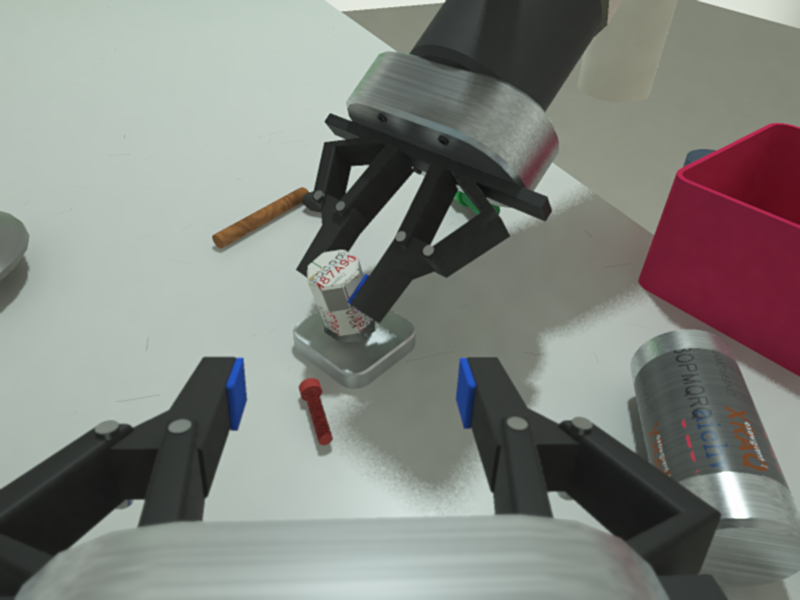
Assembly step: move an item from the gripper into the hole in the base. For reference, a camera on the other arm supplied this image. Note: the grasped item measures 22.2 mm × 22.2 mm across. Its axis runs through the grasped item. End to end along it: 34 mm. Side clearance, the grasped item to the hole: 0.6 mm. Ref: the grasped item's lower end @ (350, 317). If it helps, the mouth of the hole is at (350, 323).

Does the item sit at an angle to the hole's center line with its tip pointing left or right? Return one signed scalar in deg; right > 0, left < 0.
+11

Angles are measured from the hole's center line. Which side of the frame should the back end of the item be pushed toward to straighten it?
Right

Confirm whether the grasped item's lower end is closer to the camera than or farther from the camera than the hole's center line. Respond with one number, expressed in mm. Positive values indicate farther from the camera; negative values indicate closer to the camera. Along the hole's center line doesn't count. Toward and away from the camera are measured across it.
-0.1

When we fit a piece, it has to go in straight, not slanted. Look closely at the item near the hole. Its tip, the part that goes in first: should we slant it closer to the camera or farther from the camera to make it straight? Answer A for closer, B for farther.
A

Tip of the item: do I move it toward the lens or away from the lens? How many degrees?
Toward the lens, 9°

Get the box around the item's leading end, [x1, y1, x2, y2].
[329, 300, 371, 334]

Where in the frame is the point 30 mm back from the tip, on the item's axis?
(334, 273)

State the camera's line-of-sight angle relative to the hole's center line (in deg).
48 degrees

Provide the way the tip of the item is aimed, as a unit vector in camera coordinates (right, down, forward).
[0.15, 0.64, 0.75]

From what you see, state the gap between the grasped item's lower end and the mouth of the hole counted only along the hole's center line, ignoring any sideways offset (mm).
4.3 mm

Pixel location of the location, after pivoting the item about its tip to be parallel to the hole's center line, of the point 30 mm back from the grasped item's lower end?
(346, 265)

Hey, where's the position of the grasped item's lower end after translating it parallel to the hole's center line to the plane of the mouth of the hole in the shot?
(350, 323)

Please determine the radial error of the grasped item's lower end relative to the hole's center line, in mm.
0.1 mm
